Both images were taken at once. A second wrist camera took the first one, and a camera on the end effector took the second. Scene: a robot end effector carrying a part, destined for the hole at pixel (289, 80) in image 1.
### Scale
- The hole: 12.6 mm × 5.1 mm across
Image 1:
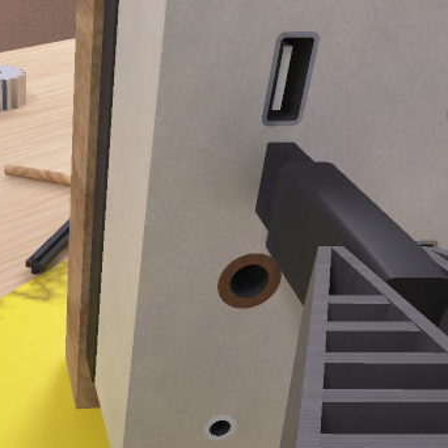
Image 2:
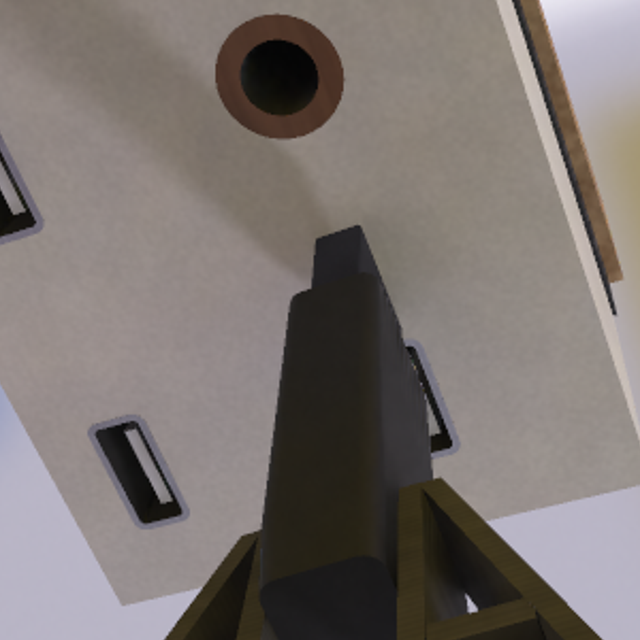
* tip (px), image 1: (274, 177)
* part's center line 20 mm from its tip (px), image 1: (316, 230)
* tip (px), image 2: (359, 284)
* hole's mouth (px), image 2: (410, 402)
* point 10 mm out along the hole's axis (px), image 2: (405, 462)
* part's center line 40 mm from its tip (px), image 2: (357, 583)
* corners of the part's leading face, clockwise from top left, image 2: (314, 237), (360, 222), (402, 329), (358, 343)
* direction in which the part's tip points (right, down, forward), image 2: [0.00, -0.38, 0.92]
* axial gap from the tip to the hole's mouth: 2.1 mm
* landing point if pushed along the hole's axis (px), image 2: (361, 274)
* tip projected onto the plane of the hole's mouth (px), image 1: (269, 173)
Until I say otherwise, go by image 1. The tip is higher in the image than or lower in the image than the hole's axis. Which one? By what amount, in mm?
lower, 15.0 mm
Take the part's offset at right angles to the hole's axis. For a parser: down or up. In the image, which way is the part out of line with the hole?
down
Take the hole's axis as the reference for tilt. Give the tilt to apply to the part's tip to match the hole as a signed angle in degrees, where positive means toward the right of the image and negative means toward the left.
-5°
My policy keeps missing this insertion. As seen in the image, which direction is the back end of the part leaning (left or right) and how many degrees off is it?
Left, 5 degrees
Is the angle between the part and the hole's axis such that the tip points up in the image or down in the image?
down
